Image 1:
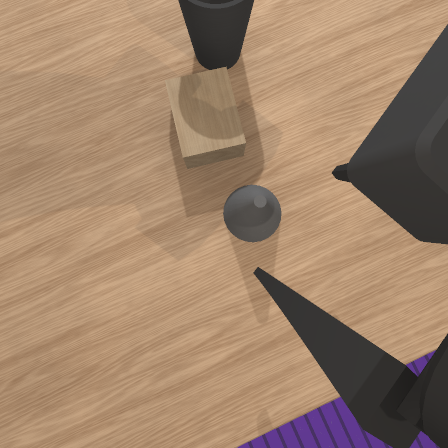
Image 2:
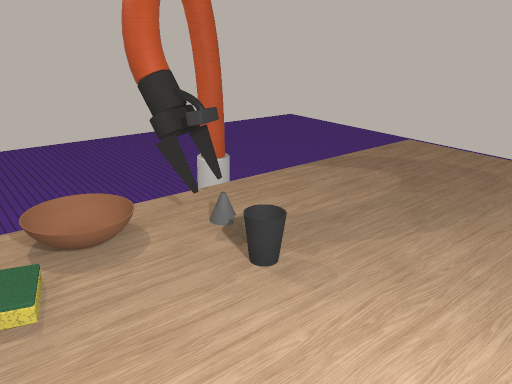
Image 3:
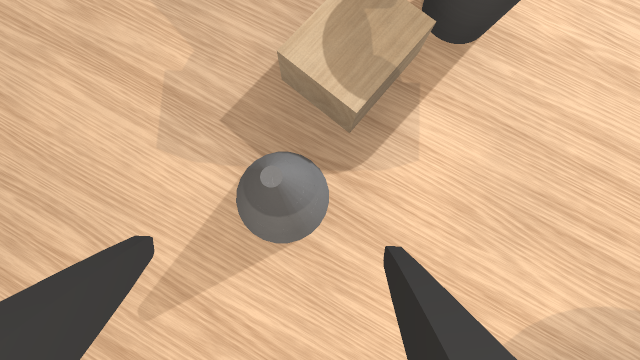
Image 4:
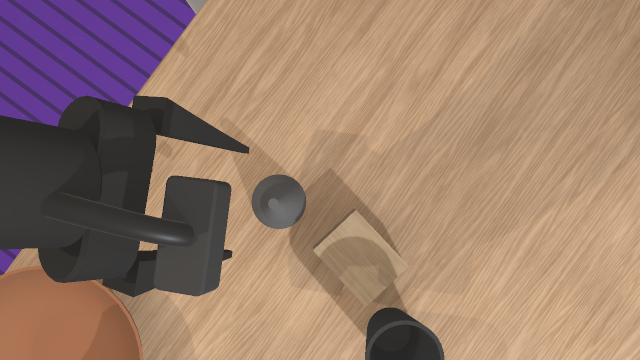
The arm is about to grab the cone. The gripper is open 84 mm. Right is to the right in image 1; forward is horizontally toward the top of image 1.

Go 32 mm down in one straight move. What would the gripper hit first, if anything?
Nothing
